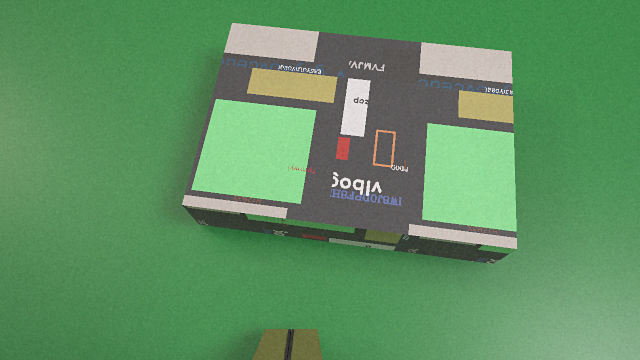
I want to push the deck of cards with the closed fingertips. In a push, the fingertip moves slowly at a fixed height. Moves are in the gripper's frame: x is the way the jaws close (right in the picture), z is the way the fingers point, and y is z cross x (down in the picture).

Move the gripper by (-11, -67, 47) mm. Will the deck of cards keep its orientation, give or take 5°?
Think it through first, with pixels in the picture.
The push goes from (291, 346) to (265, 101).
In the picture, it goes mostly up.
The center of mass is at (356, 137). Projected to the push's height, it's at (355, 142).
The push's line passes left of the center of mass.
Pushing up, left of the center of mass, turns it clockwise.
Answer: No

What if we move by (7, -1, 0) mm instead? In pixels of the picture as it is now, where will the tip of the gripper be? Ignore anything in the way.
(314, 341)
